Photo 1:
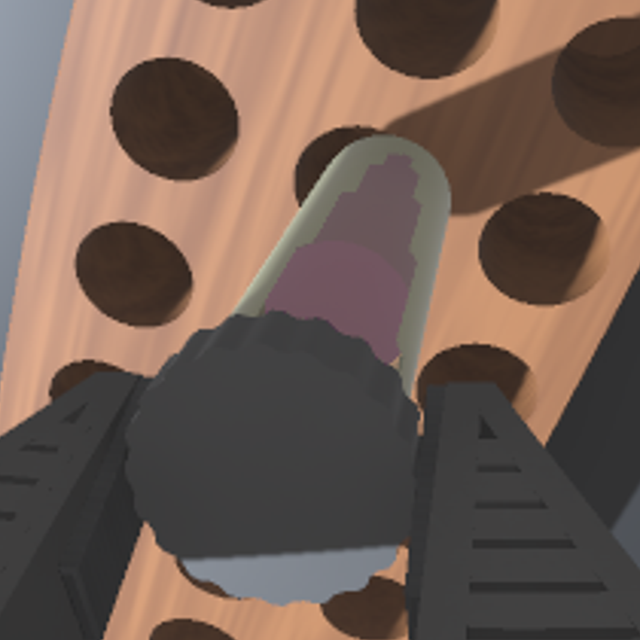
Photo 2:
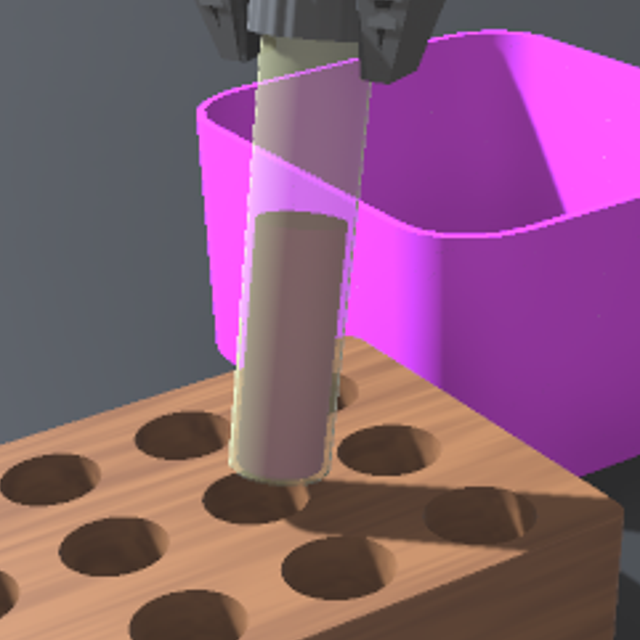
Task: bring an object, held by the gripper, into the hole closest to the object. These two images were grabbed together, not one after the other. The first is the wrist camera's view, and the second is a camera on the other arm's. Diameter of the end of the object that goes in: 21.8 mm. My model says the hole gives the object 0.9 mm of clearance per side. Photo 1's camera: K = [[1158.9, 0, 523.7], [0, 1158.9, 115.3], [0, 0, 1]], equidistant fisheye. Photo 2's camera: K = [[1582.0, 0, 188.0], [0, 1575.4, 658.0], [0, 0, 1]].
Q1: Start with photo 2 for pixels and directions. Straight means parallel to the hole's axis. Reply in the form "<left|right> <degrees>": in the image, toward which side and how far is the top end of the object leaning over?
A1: right 9

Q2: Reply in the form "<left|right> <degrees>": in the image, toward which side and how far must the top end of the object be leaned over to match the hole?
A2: left 9

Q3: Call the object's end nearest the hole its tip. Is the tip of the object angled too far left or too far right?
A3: Too far left

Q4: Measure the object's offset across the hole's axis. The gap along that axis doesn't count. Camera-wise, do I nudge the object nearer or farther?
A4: farther

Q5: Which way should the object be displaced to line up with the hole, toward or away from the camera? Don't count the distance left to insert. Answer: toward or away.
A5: away

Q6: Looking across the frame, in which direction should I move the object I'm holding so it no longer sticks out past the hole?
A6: To the left.

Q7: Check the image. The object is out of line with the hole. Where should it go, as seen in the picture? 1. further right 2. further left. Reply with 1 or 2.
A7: 2

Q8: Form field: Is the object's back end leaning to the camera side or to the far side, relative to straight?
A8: The back end leans 10° to the far side.

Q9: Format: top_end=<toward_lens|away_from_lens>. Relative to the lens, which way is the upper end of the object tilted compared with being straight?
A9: top_end=away_from_lens

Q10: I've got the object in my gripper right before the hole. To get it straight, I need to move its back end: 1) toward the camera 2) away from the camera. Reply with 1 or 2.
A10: 1
